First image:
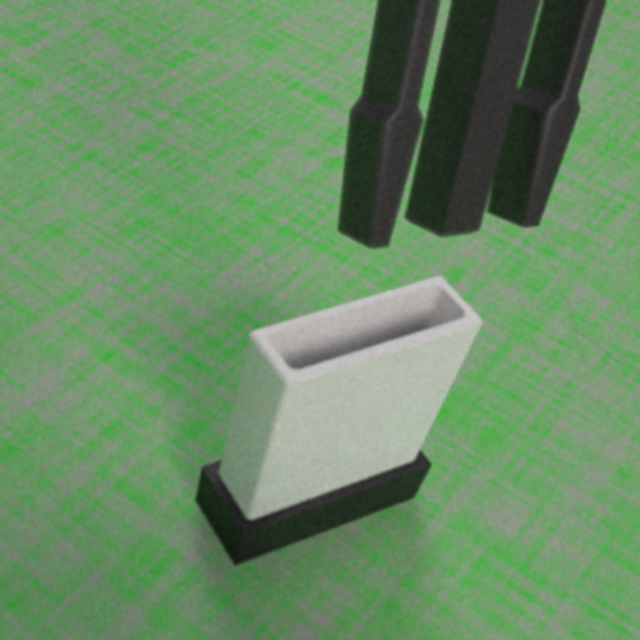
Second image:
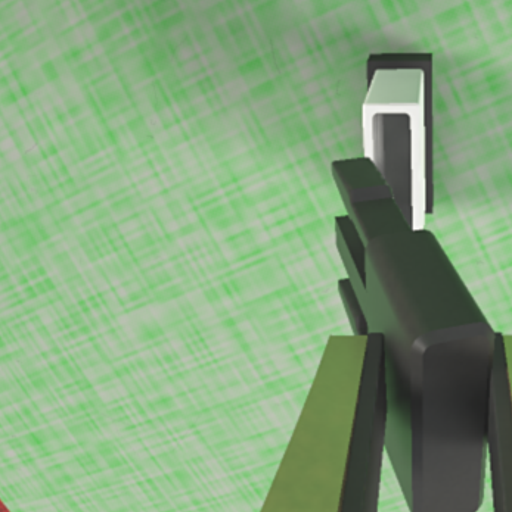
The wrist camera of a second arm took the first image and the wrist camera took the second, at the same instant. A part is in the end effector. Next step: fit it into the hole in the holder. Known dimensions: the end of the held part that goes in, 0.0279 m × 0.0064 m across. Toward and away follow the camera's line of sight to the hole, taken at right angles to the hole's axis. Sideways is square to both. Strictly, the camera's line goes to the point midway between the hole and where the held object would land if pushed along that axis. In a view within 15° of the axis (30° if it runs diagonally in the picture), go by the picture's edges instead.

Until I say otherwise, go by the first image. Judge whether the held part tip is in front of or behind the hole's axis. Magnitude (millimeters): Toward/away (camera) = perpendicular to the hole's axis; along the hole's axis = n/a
in front, 3.7 mm
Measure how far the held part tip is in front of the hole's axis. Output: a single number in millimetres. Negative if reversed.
3.7
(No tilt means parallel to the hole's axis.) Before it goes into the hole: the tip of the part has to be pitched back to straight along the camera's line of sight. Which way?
Away from the lens
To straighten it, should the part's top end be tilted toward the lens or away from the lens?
Toward the lens, 17.9 degrees.
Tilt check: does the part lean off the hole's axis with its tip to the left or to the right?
right
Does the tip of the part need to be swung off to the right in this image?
No.
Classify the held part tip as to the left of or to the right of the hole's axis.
right
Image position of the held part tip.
(440, 228)
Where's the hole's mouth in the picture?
(368, 325)
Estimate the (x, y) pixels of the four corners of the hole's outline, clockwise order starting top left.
(264, 335), (438, 283), (469, 316), (291, 372)
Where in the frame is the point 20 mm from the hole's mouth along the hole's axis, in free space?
(414, 200)
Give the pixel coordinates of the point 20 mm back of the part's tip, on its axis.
(486, 35)
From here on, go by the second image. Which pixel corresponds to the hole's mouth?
(393, 186)
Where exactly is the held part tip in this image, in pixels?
(353, 227)
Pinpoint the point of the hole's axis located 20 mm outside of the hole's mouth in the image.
(386, 227)
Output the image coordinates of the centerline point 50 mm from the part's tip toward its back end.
(450, 435)
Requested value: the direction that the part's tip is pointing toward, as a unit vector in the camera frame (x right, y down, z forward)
[-0.31, -0.40, 0.86]
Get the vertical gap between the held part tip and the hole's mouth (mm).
20.0 mm
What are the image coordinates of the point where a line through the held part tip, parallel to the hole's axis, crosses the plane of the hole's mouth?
(364, 186)
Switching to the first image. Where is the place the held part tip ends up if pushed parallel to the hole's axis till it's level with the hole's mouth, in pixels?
(390, 352)
